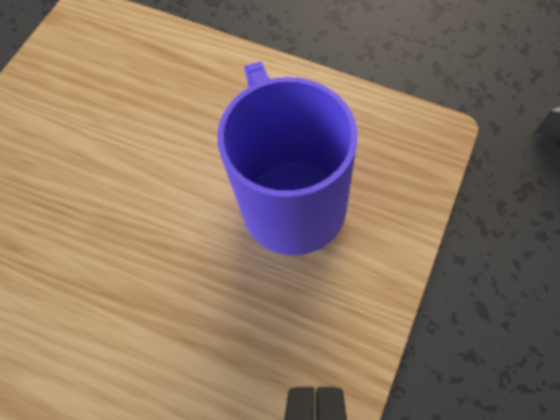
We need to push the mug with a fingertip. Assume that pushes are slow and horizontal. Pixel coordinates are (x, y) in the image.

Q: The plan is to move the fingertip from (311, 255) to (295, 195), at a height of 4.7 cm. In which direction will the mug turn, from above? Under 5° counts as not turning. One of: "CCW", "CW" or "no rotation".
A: no rotation

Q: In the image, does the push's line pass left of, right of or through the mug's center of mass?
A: Through it

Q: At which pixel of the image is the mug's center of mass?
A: (289, 172)
